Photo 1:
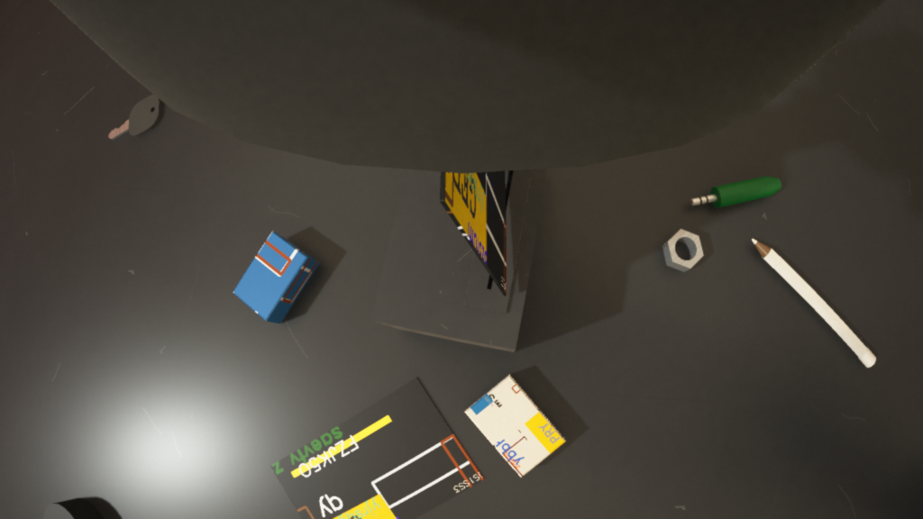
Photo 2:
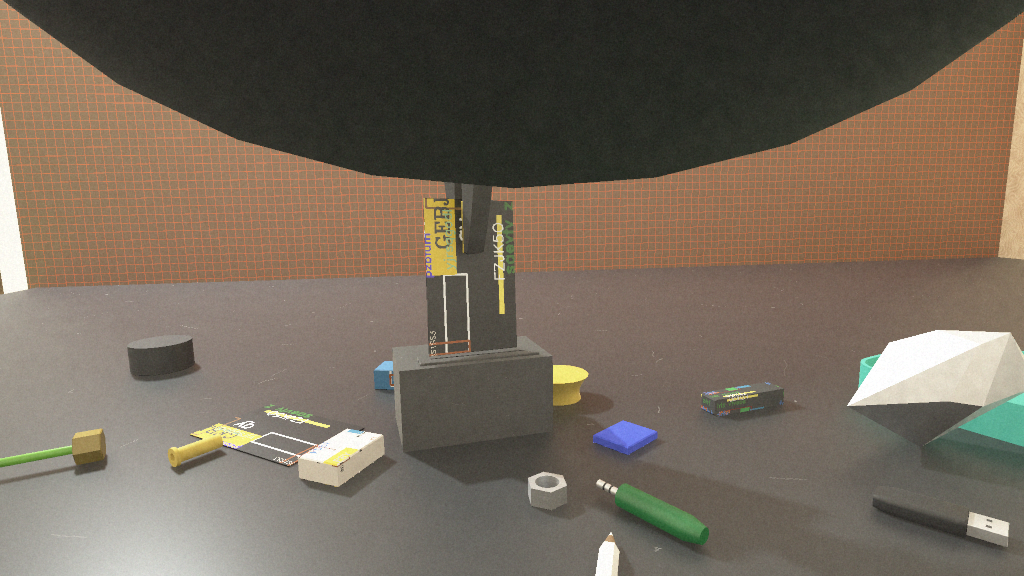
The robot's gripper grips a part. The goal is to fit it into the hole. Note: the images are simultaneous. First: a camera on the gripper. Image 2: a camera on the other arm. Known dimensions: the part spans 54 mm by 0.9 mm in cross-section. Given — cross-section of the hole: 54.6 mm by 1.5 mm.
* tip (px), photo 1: (504, 219)
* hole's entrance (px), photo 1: (503, 213)
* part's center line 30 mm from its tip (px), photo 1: (492, 184)
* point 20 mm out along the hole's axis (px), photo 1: (502, 194)
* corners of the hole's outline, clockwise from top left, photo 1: (513, 147), (517, 147), (491, 287), (487, 286)
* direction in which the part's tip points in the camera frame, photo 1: [0.21, 0.25, 0.95]
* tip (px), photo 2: (474, 351)
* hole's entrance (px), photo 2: (478, 354)
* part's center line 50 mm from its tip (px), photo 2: (471, 263)
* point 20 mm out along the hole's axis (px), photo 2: (477, 320)
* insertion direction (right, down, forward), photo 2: [0.02, 0.99, 0.15]
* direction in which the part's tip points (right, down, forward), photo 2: [0.03, 1.00, 0.03]
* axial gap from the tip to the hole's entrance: 2.2 mm
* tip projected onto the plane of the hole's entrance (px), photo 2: (474, 355)
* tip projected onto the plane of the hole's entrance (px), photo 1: (504, 221)
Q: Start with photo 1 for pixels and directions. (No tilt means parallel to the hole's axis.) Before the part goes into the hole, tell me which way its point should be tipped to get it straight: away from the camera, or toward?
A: Away
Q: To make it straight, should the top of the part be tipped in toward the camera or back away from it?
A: It should be tipped 2.5 degrees in toward the camera.
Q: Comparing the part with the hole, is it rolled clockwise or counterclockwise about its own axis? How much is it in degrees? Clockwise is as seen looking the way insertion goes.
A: counterclockwise, 10.9°
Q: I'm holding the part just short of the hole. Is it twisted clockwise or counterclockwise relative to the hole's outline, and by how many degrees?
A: Counterclockwise, 10.9 degrees.
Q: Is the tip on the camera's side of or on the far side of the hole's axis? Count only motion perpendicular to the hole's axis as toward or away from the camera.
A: camera's side
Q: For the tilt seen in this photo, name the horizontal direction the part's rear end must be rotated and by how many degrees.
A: Right, 6.5°
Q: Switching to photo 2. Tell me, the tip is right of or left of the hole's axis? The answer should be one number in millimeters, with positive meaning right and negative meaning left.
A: -2.2
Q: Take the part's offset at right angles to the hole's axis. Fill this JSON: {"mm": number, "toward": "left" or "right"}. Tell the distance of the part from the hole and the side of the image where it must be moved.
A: {"mm": 2.2, "toward": "right"}
